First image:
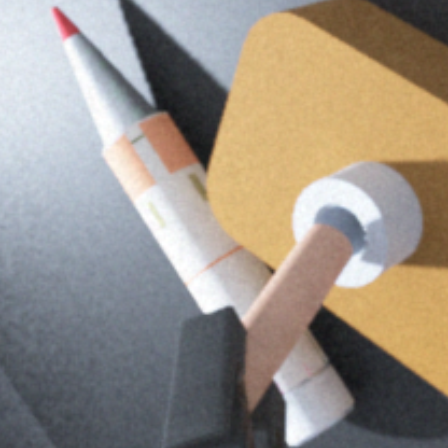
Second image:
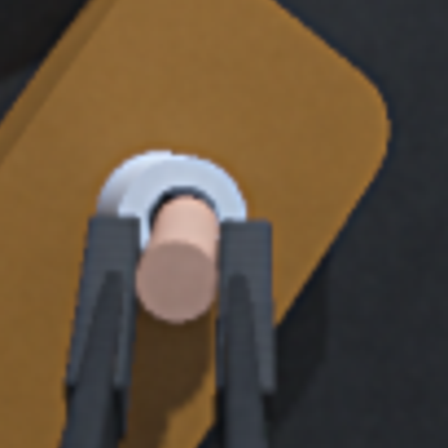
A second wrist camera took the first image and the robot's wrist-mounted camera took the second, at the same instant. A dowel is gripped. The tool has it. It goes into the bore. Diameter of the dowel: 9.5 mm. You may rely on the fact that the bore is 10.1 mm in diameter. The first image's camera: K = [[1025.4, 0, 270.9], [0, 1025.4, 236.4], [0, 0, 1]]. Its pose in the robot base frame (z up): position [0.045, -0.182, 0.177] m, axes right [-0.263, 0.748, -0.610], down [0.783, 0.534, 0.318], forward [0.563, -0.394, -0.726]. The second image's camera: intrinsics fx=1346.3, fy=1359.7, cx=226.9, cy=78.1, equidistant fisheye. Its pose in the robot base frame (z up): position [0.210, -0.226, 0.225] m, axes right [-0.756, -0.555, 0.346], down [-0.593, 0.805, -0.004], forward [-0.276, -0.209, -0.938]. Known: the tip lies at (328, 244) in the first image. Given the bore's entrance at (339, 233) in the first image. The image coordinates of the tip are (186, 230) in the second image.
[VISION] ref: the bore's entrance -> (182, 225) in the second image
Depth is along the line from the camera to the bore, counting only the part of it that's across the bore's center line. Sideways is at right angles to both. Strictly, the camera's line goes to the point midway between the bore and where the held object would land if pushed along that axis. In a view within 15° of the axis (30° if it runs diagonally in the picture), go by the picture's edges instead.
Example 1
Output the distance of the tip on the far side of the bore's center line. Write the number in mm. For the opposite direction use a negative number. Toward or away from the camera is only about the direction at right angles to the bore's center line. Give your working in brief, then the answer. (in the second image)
The second image: tip at (186, 230), bore at (182, 225)
The first image: tip at (328, 244), bore at (339, 233)
Let g be the gap along the axis, d the offset away from the second image's camera, and s the offset downward in the second image
s ≈ 0.4 mm
In the second image it looks 0.7 mm out along the axis: 0.33 g + 0.94 d = 0.7
In the first image it looks 2.6 mm out along the axis: 0.64 g - 0.49 d - 0.59 s = 2.6
Solving: g = 3.9 mm, d = -0.6 mm
Answer: -0.6
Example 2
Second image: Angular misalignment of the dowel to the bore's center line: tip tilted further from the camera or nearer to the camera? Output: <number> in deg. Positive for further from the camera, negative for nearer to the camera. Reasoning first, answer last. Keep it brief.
Tip at (186, 230)
30 mm back along its center line: (179, 265)
If it were straight, that would be at (262, 254)
The difference has a component of 70.2 px nearer to the camera
At about 7.46 px/mm, that's 70.2 / 7.46 = 9.4 mm
Its tail end leans asin(9.4 / 30) = 18° that way, so its tip points further from the camera
Answer: 18
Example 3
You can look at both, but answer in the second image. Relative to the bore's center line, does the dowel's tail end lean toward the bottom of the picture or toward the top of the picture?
down
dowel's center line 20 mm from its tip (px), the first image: (277, 320)
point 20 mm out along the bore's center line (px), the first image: (272, 271)
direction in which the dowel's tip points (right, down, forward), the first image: [0.46, -0.62, 0.63]
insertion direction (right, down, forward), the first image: [0.61, -0.32, 0.73]
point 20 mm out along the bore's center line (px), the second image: (229, 240)
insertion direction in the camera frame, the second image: [-0.35, 0.00, 0.94]
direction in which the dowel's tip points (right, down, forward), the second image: [0.00, -0.03, 1.00]
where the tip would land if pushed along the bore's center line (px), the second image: (177, 227)
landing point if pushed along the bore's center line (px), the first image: (341, 237)
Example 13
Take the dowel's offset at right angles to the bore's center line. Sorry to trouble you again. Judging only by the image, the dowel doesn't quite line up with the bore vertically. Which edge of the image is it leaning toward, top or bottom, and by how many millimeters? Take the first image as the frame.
Bottom, 0.8 mm
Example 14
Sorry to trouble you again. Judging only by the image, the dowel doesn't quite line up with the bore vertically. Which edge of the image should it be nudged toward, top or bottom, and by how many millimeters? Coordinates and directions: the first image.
Top, 0.8 mm
